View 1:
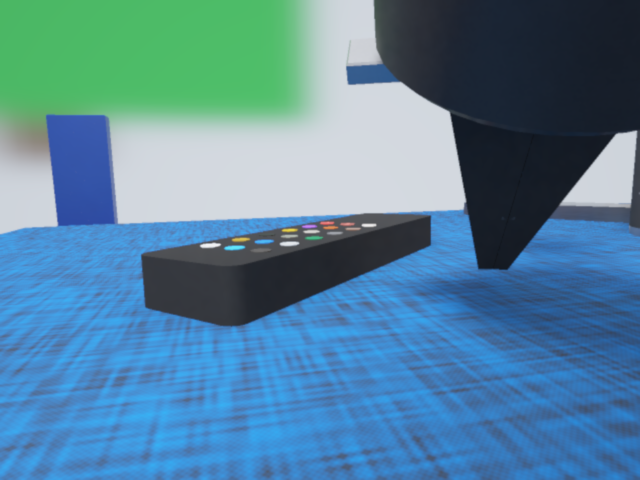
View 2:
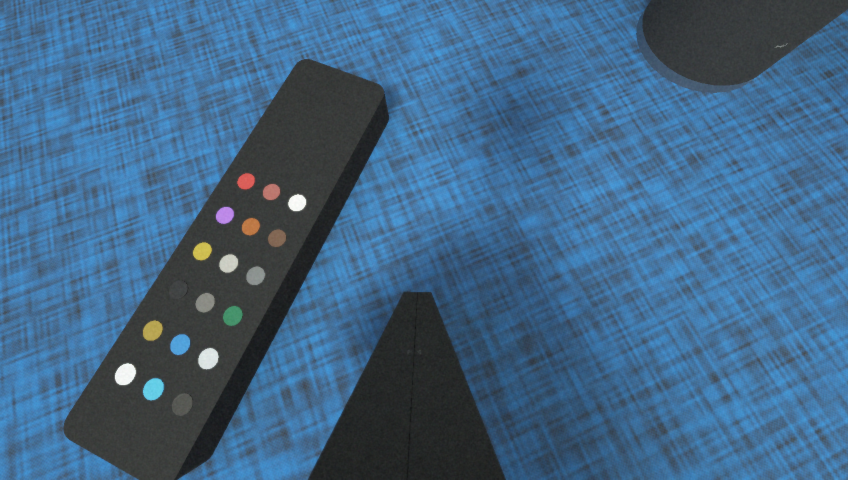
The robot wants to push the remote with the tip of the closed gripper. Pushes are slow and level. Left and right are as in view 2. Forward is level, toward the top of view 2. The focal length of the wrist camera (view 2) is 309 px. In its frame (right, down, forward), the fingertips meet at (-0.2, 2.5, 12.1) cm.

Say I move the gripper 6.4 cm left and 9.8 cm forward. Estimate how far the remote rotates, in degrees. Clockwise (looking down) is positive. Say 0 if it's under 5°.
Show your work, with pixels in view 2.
The push goes from (417, 304) to (283, 94).
In view 2, it goes mostly up.
The center of mass is at (257, 241).
The push's line passes right of the center of mass.
Pushing up, right of the center of mass, turns it counterclockwise.
Answer: -28
